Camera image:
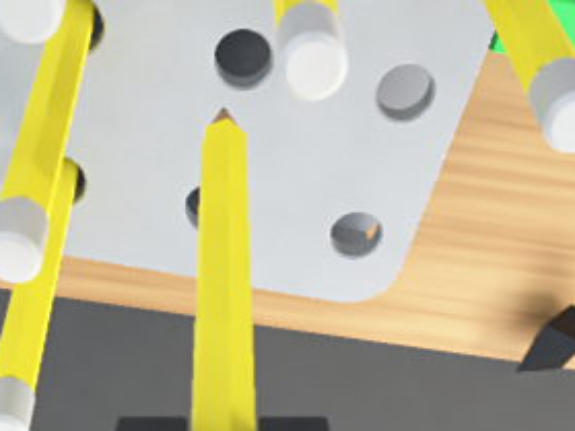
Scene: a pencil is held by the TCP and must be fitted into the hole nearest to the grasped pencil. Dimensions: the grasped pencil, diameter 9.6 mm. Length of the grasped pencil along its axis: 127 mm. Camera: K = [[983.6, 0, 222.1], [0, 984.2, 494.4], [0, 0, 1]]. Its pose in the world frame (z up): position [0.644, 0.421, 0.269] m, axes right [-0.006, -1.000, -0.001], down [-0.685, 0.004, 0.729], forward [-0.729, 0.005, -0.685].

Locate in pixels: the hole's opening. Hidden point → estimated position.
(242, 59)
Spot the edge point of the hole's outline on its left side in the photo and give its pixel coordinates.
(213, 60)
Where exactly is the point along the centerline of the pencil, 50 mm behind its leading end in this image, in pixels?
(223, 236)
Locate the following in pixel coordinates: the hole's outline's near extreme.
(242, 30)
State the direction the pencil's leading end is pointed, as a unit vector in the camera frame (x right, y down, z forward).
[0.00, -0.72, 0.69]
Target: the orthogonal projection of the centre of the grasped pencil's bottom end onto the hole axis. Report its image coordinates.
(244, 114)
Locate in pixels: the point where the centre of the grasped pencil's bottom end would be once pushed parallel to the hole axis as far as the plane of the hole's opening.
(223, 55)
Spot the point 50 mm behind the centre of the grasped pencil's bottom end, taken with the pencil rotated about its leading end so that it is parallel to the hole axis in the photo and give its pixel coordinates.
(223, 239)
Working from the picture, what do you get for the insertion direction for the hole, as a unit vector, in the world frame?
[0.00, 0.00, -1.00]
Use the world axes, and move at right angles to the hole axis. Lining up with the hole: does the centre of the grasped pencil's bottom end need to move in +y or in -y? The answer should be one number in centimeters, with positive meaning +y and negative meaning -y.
-0.4
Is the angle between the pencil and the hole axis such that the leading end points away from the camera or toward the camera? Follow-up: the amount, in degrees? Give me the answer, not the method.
Away, 1°
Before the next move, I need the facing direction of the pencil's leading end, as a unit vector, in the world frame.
[-0.01, 0.00, -1.00]
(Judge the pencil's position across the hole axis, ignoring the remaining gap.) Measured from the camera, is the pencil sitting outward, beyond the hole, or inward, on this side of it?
Inward
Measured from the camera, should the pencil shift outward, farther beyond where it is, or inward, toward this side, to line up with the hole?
Outward
